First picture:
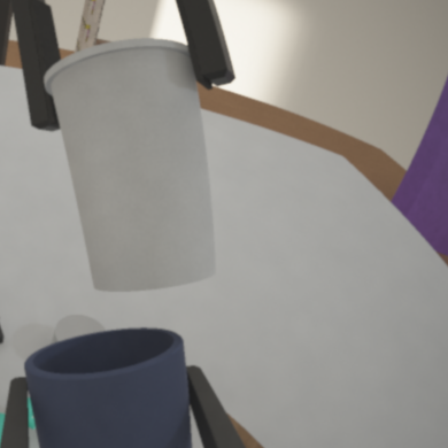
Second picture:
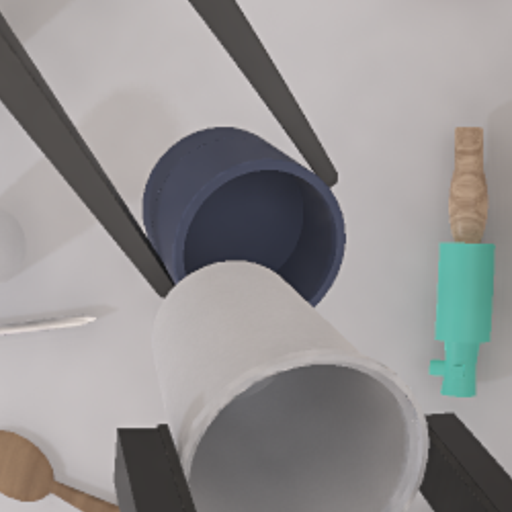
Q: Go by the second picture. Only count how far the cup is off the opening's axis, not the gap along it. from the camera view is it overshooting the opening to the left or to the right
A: to the left

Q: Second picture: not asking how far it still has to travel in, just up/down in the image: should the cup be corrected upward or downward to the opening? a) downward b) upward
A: b

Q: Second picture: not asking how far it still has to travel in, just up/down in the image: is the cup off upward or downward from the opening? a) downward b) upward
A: a

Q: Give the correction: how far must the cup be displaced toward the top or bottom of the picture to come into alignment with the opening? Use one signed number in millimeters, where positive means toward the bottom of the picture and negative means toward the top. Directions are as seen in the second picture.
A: -13.3 mm

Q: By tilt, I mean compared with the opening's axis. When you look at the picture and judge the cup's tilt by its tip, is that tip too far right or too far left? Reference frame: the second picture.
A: The tip is too far right.

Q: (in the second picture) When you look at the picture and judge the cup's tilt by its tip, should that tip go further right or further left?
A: The tip should go further left.

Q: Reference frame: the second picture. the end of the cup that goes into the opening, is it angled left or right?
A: right
